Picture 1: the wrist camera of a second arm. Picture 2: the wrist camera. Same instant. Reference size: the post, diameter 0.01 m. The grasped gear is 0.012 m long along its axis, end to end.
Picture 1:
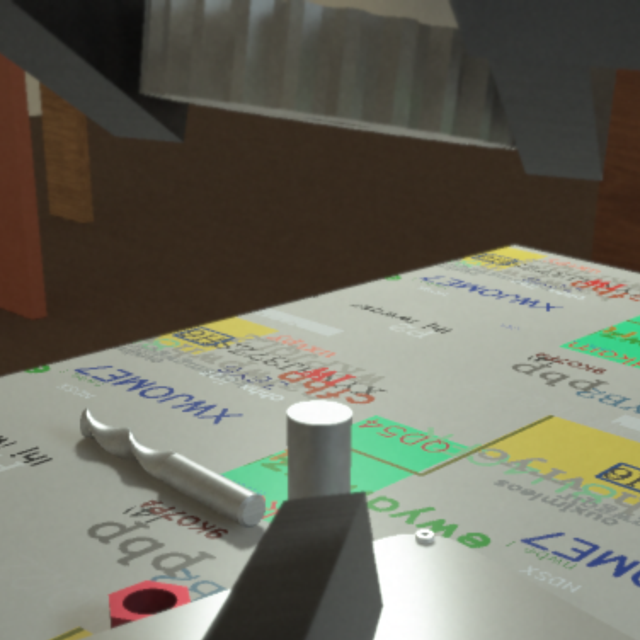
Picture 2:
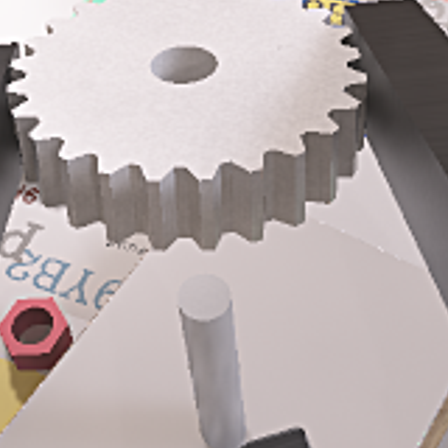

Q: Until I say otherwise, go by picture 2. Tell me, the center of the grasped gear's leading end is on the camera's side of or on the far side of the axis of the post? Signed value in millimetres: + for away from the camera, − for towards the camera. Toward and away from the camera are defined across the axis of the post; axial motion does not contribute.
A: 2.7
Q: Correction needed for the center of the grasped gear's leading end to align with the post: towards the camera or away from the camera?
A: towards
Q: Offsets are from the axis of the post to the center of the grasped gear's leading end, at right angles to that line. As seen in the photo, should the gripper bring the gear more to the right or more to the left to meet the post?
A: It should bring it more to the left.
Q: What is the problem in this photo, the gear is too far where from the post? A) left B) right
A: B
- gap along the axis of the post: 42.8 mm
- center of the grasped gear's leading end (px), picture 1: [335, 122]
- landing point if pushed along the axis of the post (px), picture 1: [331, 407]
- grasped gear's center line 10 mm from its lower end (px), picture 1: [343, 47]
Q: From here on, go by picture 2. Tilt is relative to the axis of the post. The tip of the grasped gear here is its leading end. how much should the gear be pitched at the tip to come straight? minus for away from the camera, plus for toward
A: -10°
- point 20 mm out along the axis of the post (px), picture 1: [320, 284]
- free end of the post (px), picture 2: [204, 296]
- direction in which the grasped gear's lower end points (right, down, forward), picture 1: [-0.14, 0.95, 0.27]
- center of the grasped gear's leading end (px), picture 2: [188, 130]
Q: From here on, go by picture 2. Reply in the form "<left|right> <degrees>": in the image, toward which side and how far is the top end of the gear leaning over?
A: right 3
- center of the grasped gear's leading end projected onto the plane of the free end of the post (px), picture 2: [209, 283]
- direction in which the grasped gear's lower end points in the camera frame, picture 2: [0.09, 0.83, 0.54]
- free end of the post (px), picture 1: [319, 412]
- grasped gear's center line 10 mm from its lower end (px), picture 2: [184, 77]
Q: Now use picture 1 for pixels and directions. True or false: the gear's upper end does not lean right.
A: false
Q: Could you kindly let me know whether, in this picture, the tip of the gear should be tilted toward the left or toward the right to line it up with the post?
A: The tip should be tilted toward the right.
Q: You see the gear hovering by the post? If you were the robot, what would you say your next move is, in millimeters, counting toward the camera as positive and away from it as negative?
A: +2.3 mm
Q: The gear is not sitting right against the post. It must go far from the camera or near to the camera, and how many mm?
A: Near to the camera, by 2.3 mm.
